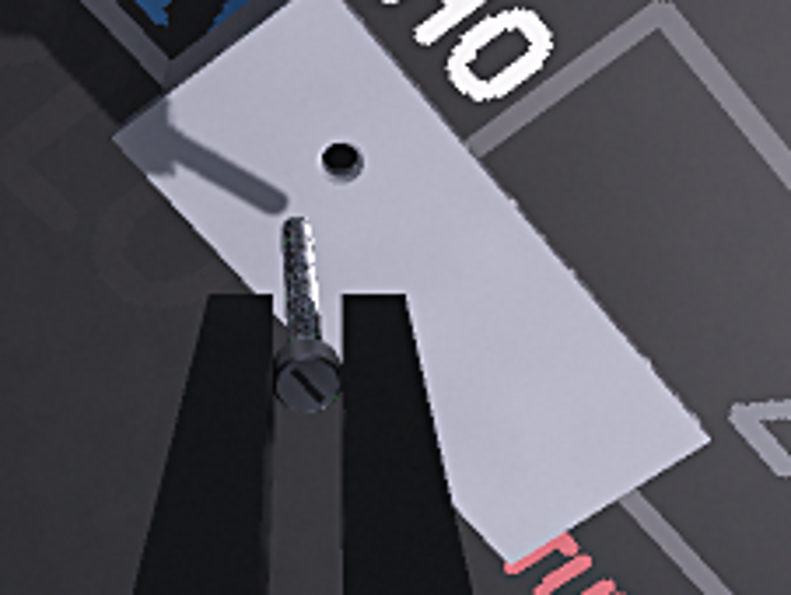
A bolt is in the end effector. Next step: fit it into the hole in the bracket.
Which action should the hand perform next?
Swing the bolt's tail end 3° to the left, pivoting on its leading end. Shift the bolt 4.2 mm to the right and 5.7 mm nearer to the camera. Then guide it straight in.
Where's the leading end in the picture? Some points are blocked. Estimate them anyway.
(296, 229)
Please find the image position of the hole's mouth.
(340, 162)
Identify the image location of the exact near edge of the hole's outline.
(340, 145)
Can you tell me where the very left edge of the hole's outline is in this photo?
(321, 162)
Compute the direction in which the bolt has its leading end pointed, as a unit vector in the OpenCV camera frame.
[-0.05, -0.41, 0.91]
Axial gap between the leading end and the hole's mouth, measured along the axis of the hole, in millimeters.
3.1 mm
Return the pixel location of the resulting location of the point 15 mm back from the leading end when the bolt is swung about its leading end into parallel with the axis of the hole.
(293, 307)
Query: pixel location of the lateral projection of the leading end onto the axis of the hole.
(340, 176)
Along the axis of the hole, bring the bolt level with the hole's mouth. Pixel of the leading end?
(296, 214)
